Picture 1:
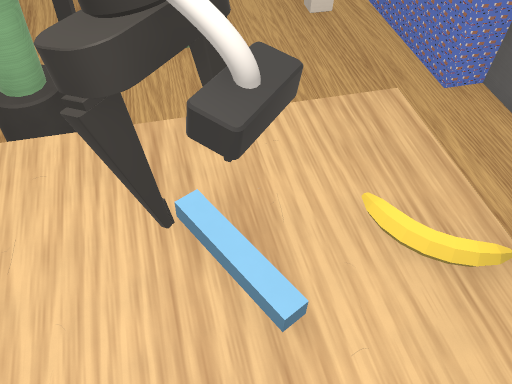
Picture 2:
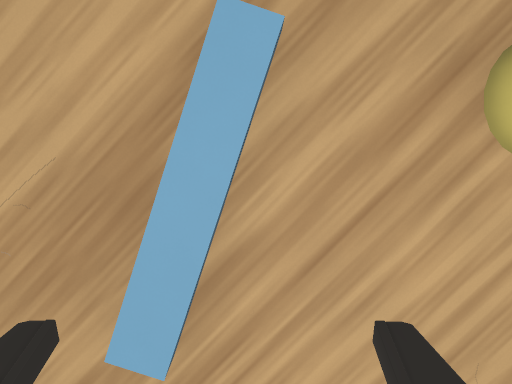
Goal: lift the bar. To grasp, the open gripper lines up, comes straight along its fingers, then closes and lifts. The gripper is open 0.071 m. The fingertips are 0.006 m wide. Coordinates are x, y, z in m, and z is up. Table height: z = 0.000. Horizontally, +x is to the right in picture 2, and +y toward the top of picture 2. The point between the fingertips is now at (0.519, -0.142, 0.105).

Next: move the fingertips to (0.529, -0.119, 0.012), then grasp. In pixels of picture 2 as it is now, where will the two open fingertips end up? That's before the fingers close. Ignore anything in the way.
(176, 187) and (342, 187)

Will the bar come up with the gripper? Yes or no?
No
